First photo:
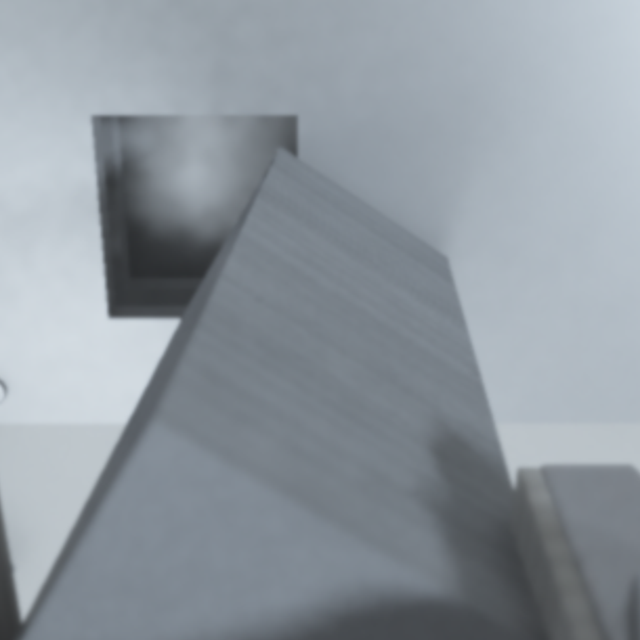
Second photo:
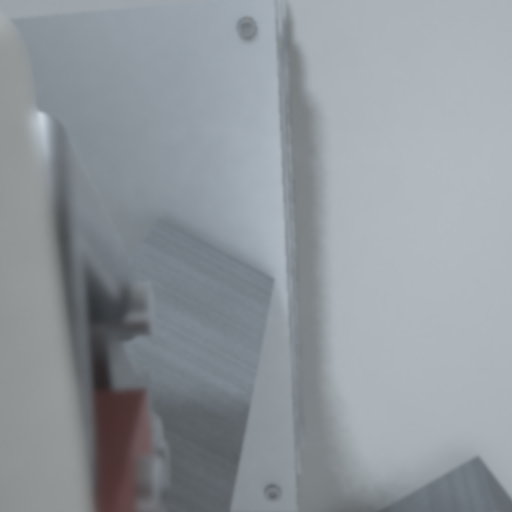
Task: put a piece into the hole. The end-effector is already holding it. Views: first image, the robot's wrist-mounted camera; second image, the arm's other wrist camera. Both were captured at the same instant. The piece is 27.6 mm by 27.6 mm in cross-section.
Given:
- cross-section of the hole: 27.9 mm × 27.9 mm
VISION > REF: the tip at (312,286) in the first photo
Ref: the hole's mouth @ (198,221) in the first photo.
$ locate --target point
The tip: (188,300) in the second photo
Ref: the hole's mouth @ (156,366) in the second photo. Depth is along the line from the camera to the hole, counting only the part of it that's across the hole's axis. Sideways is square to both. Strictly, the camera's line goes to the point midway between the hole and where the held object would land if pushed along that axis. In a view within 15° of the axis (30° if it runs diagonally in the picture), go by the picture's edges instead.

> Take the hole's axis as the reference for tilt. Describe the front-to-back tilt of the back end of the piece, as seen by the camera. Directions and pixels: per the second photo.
Leaning away from the camera
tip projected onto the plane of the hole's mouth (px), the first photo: (312,284)
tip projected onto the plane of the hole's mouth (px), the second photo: (189,298)
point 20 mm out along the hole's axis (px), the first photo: (186,253)
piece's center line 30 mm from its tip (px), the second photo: (162,361)
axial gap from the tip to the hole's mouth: 1 mm
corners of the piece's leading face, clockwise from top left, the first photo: (280,146), (447,257), (340,412), (182,315)
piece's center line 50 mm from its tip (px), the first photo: (292,409)
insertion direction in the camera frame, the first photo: [0.00, -0.48, 0.88]
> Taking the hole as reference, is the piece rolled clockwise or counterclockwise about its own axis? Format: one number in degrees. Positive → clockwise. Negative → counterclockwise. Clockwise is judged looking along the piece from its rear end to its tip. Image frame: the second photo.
32
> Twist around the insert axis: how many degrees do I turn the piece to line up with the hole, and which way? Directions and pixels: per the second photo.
32°, counterclockwise
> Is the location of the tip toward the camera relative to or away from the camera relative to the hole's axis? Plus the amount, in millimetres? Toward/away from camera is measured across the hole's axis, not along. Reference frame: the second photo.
toward, 18 mm
